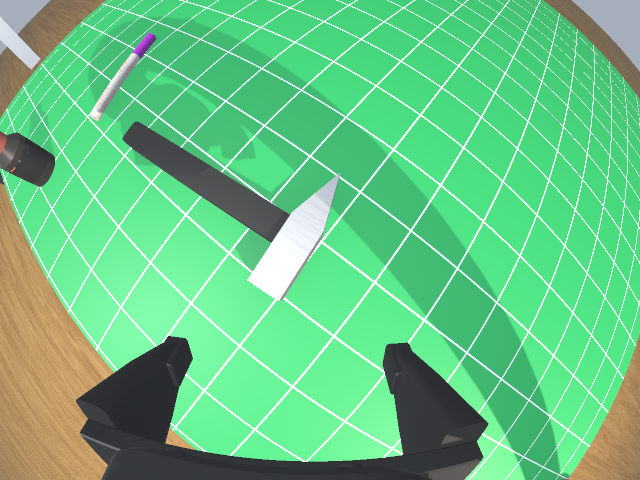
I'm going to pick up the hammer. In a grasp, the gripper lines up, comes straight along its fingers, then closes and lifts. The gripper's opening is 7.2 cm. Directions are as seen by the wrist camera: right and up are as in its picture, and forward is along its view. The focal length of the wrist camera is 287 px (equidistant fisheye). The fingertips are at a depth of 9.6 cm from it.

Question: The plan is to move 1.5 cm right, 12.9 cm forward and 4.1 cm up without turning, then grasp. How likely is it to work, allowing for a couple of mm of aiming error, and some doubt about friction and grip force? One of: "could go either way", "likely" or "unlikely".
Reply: unlikely

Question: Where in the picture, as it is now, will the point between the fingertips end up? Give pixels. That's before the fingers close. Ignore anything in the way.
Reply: (322, 240)
